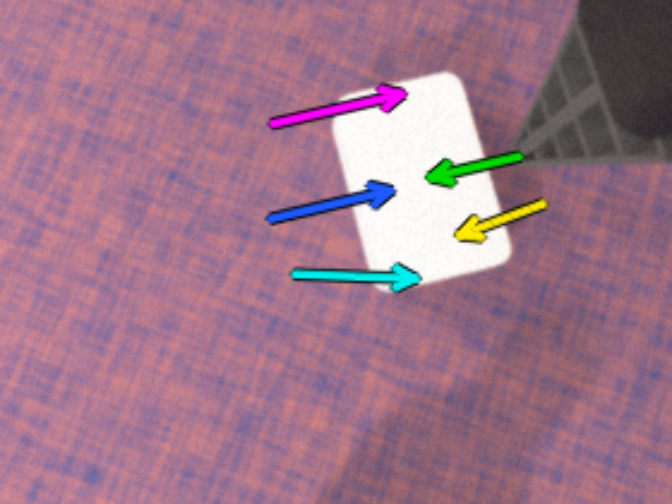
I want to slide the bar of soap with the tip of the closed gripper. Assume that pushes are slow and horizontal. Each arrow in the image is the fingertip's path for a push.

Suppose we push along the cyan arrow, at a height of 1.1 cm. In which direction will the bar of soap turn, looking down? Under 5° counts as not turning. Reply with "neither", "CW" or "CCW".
CCW
